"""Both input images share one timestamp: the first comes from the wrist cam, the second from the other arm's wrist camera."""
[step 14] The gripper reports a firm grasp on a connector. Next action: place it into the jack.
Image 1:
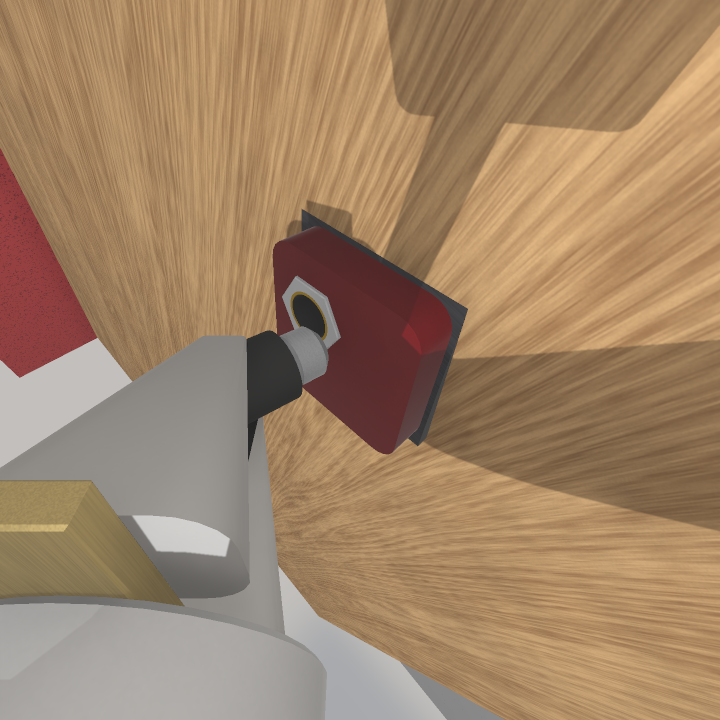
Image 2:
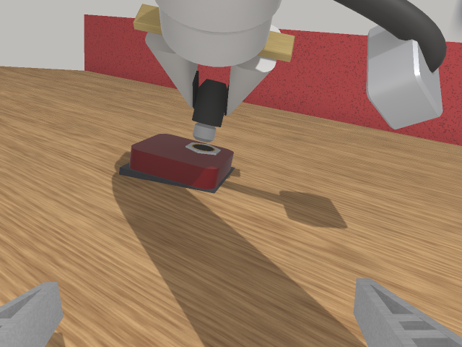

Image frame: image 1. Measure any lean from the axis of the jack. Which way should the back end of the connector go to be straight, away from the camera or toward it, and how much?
Toward the camera, 4.0 degrees.
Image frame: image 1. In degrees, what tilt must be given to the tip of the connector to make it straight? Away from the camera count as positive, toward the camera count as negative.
+4.0°
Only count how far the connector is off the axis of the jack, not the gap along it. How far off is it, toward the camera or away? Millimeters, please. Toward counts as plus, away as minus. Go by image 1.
+11 mm
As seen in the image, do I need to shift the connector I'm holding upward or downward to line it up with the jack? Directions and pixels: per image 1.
upward
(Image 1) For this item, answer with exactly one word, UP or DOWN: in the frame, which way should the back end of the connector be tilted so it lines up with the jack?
DOWN
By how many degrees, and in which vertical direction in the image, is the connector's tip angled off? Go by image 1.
6.5° down
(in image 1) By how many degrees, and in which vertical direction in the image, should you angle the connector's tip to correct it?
6.5° up
